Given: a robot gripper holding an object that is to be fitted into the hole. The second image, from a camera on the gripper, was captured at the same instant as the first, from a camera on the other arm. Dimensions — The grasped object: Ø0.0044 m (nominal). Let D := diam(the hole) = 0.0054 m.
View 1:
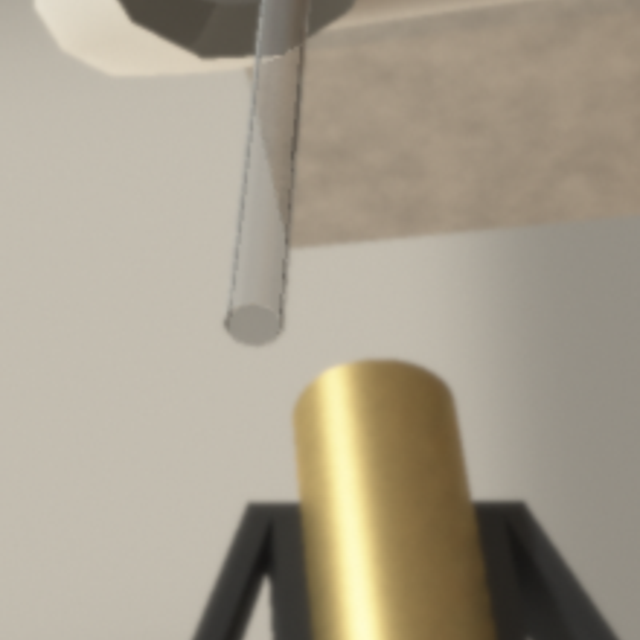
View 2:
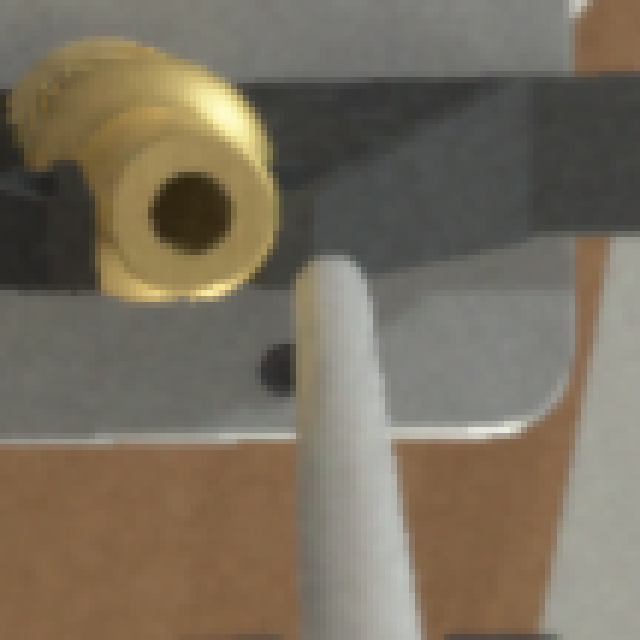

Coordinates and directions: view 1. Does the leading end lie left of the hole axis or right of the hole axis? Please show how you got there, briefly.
Leading end at (254, 325), hole at (373, 410)
Gap along the axis ≈ 12.2 mm
Pushed straight in, it lands at (262, 450)
Its miss has a component of 114.2 px left
Scale that way ≈ 14.72 px/mm
Offset = 114.2 / 14.72 = 7.8 mm
Final answer: Left
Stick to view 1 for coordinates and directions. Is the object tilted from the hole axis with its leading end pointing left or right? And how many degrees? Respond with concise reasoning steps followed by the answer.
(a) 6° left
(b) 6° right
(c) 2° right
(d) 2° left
Leading end at (254, 325)
30 mm back along its center line: (277, 88)
If it were straight, that would be at (237, 75)
The difference has a component of 38.3 px right
At about 11.73 px/mm, that's 38.3 / 11.73 = 3.3 mm
Its back end leans asin(3.3 / 30) = 6° that way, so its leading end points left
Final answer: a
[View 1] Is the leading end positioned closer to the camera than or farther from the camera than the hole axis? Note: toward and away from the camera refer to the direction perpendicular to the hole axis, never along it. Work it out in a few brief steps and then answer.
Leading end at (254, 325), hole at (373, 410)
Gap along the axis ≈ 12.2 mm
Pushed straight in, it lands at (262, 450)
Its miss has a component of 30.3 px farther from the camera
Scale that way ≈ 9.63 px/mm
Offset = 30.3 / 9.63 = 3.1 mm
Final answer: Farther
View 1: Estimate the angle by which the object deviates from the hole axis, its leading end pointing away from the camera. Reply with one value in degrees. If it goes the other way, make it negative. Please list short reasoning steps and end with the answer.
Leading end at (254, 325)
30 mm back along its center line: (277, 88)
If it were straight, that would be at (237, 75)
The difference has a component of 16.2 px farther from the camera
At about 9.29 px/mm, that's 16.2 / 9.29 = 1.7 mm
Its back end leans asin(1.7 / 30) = 3° that way, so its leading end points closer to the camera
Final answer: -3
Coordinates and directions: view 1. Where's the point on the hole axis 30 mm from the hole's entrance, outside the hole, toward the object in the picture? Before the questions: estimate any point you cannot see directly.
(337, 127)
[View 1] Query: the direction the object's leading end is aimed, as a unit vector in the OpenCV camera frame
[-0.12, 0.68, -0.72]
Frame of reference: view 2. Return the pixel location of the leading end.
(330, 292)
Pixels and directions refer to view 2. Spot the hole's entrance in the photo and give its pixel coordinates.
(191, 213)
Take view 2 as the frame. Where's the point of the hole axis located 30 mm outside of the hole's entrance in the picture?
(239, 252)
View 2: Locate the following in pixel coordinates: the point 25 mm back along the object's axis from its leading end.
(336, 356)
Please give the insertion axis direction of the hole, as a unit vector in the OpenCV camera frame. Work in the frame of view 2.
[0.02, -0.11, 0.99]
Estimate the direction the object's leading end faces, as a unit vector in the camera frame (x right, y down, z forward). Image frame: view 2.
[0.13, -0.16, 0.98]
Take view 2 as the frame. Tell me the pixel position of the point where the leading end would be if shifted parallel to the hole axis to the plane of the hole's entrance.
(306, 274)
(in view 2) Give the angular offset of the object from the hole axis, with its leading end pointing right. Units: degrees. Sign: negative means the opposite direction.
7
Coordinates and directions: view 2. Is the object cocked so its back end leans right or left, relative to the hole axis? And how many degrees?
7° left
